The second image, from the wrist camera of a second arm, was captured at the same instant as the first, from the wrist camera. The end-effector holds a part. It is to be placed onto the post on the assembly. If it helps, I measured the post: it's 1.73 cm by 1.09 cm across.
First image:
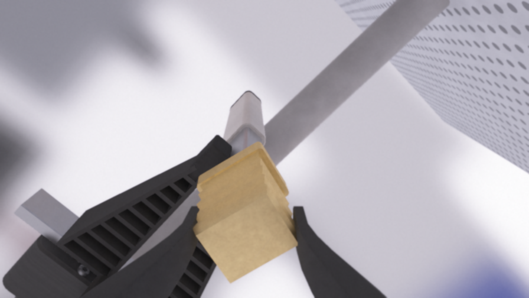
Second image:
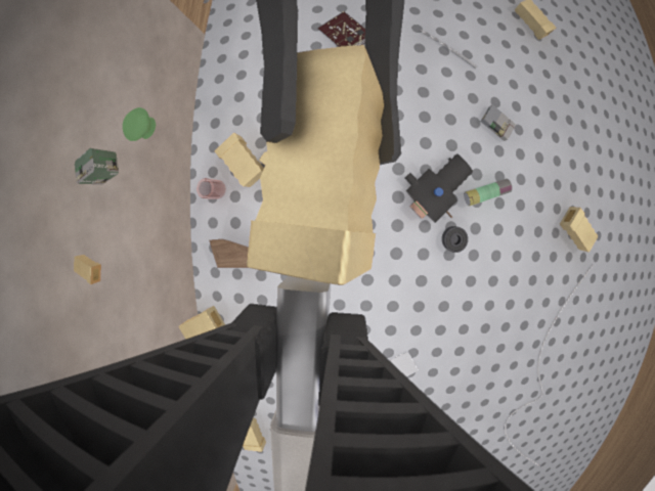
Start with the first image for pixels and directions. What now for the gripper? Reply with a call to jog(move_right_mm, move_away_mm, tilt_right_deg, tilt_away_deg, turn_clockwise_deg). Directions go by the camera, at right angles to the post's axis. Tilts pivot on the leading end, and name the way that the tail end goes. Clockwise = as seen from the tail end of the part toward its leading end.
jog(-0.9, -2.3, -3, 0, -16)

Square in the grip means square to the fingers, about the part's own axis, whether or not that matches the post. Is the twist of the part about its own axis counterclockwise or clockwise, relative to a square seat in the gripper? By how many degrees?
30.5 degrees counterclockwise
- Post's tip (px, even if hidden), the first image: (240, 172)
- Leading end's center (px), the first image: (242, 181)
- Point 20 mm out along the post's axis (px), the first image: (239, 190)
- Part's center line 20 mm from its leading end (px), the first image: (244, 201)
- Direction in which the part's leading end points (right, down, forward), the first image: [-0.08, -0.27, 0.96]
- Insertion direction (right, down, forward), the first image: [-0.03, -0.26, 0.96]
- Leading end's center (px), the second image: (316, 268)
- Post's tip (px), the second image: (307, 281)
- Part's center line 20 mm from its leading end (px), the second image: (326, 180)
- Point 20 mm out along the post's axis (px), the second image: (312, 195)
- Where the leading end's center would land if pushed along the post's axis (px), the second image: (315, 283)
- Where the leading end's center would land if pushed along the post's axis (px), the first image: (242, 177)

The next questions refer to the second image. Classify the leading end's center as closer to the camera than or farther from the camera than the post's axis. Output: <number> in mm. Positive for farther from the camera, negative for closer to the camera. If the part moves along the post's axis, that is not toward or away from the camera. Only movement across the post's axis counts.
-1.4

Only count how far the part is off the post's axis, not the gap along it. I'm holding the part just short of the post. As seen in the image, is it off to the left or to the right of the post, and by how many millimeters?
To the right, 2.0 mm

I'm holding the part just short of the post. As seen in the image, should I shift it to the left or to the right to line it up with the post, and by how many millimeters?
To the left, 2.0 mm
